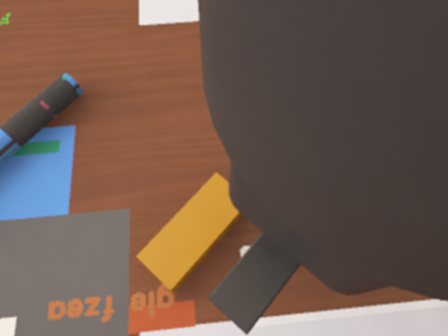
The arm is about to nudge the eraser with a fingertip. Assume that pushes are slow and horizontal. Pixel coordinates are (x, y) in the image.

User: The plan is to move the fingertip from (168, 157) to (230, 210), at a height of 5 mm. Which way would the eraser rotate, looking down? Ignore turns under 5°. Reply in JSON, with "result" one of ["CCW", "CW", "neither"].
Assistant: {"result": "CW"}
